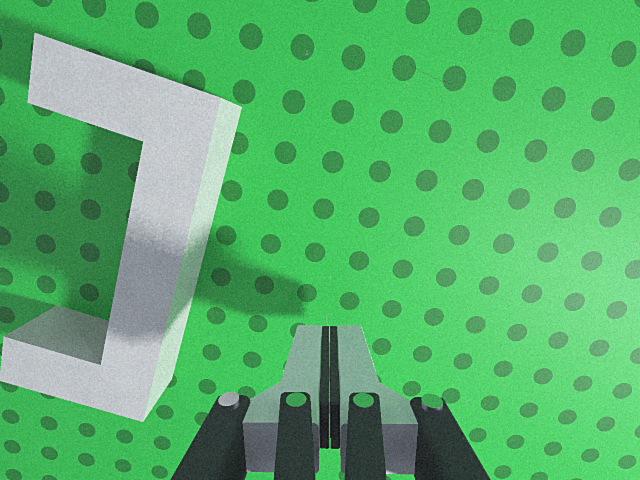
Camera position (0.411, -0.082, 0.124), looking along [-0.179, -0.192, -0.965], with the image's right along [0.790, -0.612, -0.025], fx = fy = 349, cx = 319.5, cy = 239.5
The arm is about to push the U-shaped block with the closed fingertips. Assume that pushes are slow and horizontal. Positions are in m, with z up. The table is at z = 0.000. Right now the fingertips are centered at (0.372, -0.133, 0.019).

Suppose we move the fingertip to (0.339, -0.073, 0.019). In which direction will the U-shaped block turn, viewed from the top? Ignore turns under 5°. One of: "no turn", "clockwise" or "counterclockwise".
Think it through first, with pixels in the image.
The push goes from (329, 343) to (135, 263).
In the image, it goes mostly left.
The center of mass is at (139, 252). Projected to the push's height, it's at (127, 258).
The push's line passes through the center of mass.
Pushing left, through the center of mass, slides it with almost no turn.
Answer: no turn
